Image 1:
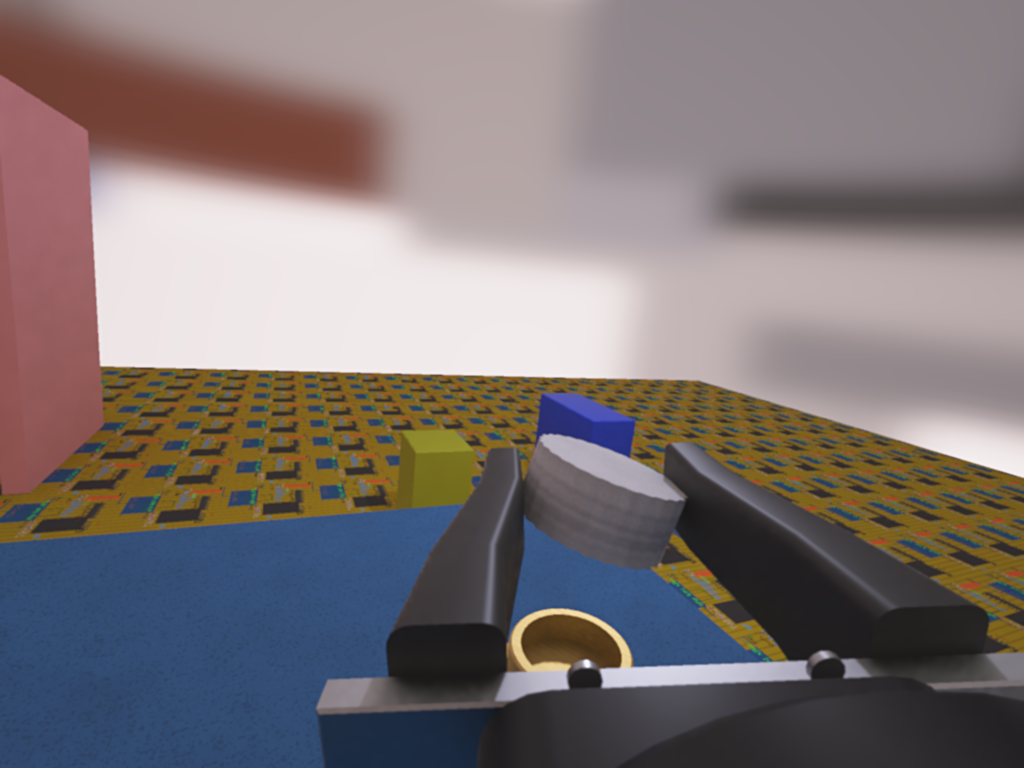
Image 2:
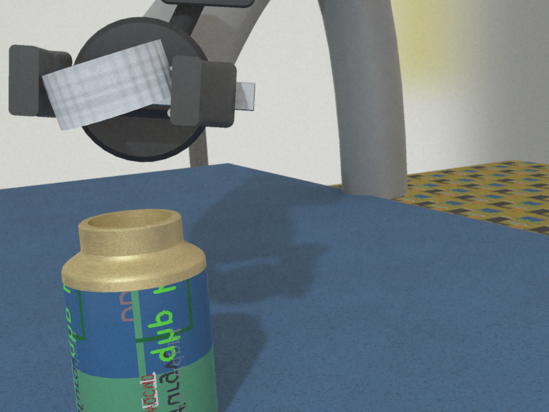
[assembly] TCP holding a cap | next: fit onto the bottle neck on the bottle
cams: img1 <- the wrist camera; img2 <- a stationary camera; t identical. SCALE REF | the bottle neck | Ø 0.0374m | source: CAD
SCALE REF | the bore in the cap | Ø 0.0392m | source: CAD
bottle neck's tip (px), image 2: (130, 218)
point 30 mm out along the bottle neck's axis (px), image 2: (122, 136)

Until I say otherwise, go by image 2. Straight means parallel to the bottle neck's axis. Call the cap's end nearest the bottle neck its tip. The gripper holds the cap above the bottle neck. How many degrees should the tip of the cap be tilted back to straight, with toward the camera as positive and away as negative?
+2°

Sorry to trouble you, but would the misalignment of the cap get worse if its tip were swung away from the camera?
Yes
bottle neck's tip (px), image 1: (570, 646)
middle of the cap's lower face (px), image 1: (587, 526)
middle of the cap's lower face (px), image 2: (120, 110)
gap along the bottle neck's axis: 39.4 mm
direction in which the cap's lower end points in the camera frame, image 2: [0.29, 0.92, 0.25]
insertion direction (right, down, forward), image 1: [-0.10, 0.98, 0.20]
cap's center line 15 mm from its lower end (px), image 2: (105, 69)

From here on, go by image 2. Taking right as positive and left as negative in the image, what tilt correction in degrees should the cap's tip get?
-14°

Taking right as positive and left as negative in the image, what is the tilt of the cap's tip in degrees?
14°
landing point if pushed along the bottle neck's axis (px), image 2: (130, 218)
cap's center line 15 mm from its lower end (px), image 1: (606, 478)
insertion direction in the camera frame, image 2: [0.06, 0.98, 0.18]
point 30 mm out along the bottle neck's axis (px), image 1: (584, 556)
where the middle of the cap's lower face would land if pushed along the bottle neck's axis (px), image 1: (570, 646)

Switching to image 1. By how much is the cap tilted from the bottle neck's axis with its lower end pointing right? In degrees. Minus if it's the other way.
-13
